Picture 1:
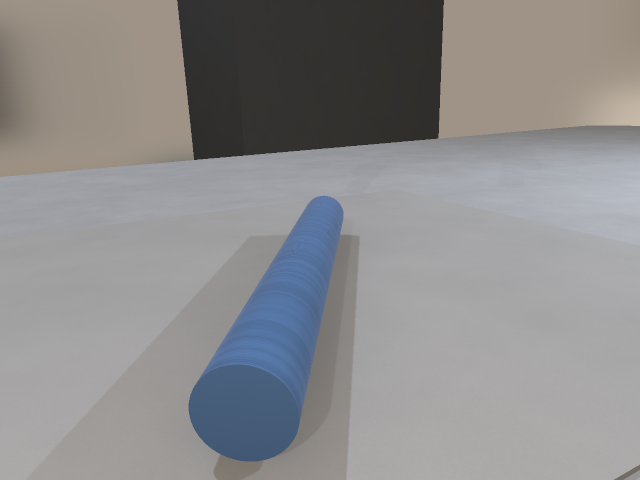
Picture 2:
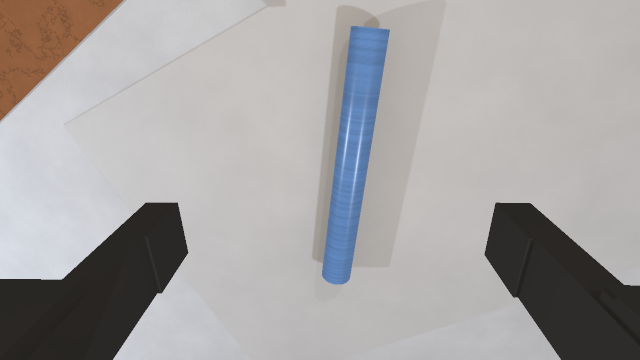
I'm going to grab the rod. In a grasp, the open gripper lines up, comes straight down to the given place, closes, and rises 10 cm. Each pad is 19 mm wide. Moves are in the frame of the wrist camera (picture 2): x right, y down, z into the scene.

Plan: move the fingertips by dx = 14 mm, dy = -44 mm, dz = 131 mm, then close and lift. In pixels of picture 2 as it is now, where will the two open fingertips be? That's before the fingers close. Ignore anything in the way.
[277, 140] and [415, 139]

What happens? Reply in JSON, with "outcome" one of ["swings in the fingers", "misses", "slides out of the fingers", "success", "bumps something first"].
{"outcome": "success"}

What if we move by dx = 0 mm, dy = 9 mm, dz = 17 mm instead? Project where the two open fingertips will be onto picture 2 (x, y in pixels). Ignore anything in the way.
[201, 244] and [465, 246]
